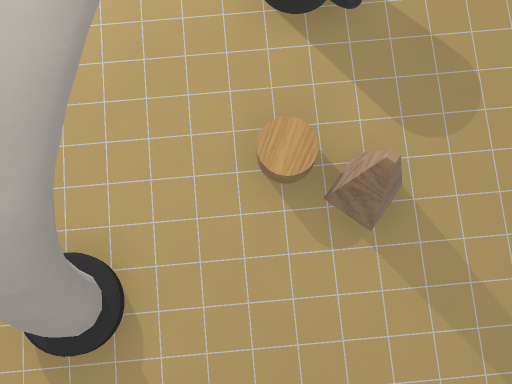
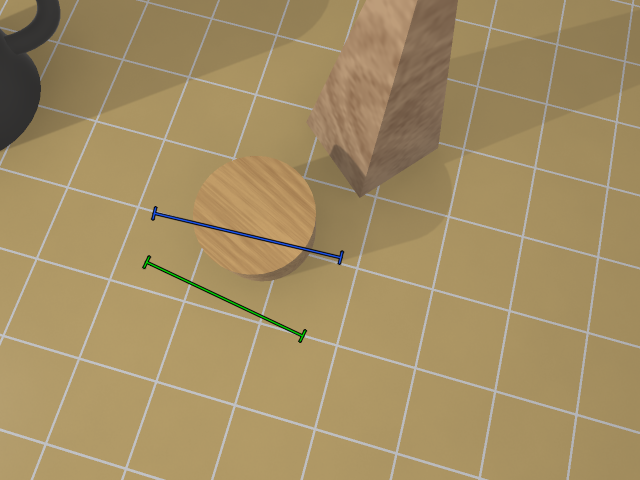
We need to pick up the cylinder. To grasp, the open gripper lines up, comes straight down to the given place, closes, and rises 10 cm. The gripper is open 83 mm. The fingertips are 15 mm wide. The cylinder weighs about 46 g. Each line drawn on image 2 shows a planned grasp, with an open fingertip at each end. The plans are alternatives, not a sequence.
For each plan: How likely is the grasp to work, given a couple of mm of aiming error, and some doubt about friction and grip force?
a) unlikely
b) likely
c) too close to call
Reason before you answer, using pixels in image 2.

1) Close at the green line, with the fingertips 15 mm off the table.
Open fingertips: [146, 262] and [302, 335]
Way in: clear.
Between the pads: nothing. They close 6 mm to the side of it.
Answer: a

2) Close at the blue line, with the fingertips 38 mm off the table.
Open fingertips: [154, 213] and [340, 257]
Way in: clear.
Between the pads: nothing. They close 7 mm short of it.
Answer: a
